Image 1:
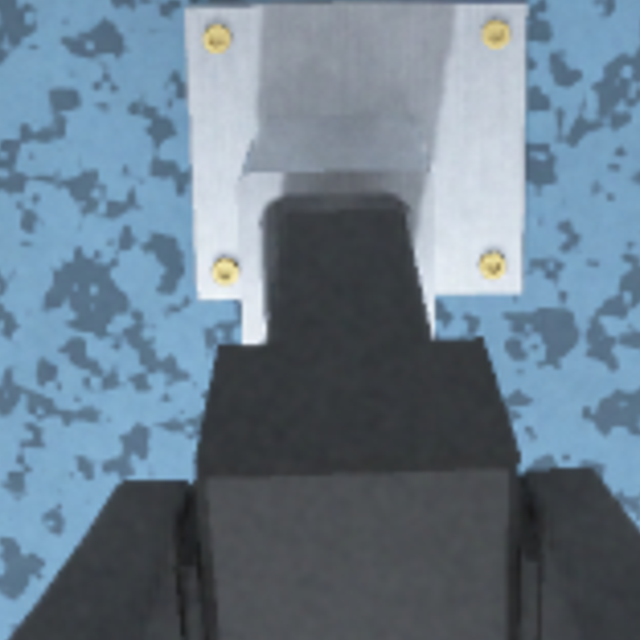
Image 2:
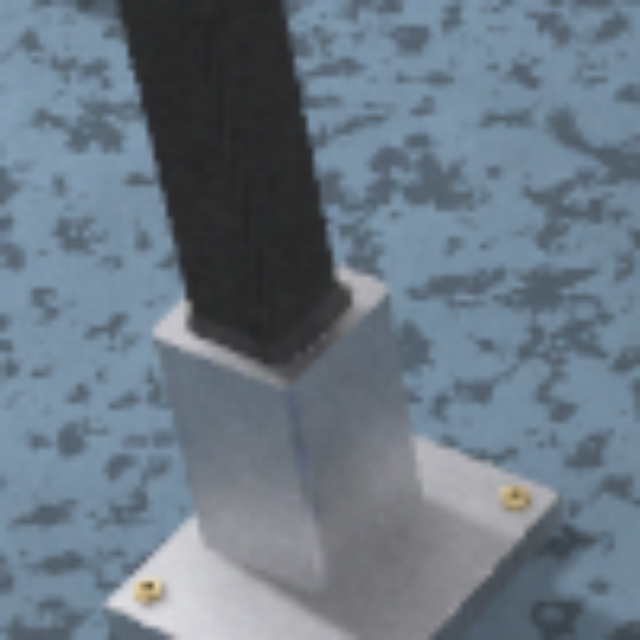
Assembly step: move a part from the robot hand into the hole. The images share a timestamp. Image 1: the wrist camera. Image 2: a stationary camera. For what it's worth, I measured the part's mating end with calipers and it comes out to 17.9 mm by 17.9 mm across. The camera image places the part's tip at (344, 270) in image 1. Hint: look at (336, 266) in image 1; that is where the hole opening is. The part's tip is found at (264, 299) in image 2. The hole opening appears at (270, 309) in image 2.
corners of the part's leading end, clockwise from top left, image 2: (192, 313), (255, 253), (337, 285), (274, 346)
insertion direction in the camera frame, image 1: [-0.11, -0.40, 0.91]
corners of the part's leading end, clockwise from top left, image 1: (284, 216), (401, 213), (402, 324), (288, 327)
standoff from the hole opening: 3.0 mm

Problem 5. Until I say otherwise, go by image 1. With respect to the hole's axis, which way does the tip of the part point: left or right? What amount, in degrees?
left, 0.7 deg

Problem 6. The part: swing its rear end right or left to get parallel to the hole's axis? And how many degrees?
left, 0.7 deg
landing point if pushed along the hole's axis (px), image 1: (344, 264)

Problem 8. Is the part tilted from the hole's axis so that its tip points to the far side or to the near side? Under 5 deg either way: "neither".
neither

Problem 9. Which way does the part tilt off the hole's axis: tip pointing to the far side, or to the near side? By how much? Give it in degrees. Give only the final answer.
near side, 0.1 deg
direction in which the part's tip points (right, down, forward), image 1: [-0.12, -0.40, 0.91]
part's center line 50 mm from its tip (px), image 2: (209, 44)
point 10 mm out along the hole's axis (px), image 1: (336, 286)
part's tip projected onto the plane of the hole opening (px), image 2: (267, 313)
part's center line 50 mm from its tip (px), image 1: (350, 398)
